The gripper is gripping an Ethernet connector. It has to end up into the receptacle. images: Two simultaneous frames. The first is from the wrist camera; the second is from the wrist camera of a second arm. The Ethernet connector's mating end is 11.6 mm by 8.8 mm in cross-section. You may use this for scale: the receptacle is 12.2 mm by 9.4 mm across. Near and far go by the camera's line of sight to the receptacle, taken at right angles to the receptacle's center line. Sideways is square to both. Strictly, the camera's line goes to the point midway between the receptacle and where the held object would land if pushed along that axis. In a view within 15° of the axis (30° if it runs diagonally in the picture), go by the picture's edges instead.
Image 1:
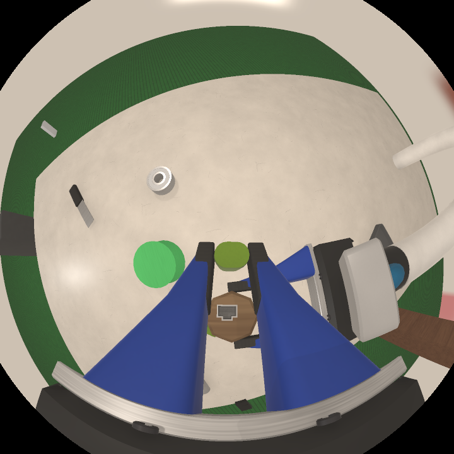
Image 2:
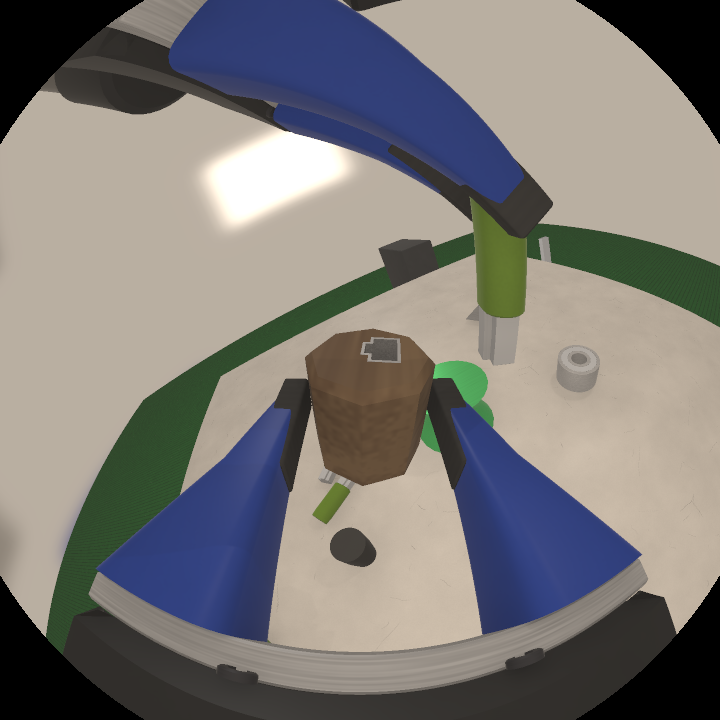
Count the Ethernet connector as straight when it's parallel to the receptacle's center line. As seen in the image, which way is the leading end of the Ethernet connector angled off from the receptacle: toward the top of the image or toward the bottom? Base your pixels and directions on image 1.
top
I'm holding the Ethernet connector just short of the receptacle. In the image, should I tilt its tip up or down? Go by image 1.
Down
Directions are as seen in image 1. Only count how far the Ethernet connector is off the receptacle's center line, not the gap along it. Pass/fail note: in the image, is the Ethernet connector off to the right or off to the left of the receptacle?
Off to the right
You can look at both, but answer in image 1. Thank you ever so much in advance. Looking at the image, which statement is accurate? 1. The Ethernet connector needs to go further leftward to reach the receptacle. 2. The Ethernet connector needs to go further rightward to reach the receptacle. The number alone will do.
1
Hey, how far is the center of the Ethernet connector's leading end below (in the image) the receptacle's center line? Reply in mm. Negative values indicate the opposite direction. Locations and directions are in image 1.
-34
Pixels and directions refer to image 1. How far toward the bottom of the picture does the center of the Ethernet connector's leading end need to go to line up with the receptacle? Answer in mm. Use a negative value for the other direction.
34
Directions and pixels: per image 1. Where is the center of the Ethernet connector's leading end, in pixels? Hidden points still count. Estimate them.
(229, 263)
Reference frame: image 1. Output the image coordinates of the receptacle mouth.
(227, 311)
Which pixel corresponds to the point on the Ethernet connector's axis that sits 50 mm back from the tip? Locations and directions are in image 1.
(231, 254)
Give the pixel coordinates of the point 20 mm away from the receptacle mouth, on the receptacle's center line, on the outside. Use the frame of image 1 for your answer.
(227, 311)
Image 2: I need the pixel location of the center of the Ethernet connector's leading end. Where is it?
(497, 354)
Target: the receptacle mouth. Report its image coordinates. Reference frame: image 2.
(384, 349)
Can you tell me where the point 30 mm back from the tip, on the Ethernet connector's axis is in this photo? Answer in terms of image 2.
(500, 252)
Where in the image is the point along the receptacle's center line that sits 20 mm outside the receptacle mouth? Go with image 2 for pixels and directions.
(387, 281)
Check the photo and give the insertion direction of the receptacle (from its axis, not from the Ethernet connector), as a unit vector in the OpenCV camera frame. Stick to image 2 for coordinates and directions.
[0.01, 0.84, 0.54]
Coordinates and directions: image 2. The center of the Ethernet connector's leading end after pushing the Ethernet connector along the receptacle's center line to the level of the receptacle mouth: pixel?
(496, 357)
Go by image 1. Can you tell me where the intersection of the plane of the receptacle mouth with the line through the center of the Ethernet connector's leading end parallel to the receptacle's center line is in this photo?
(229, 264)
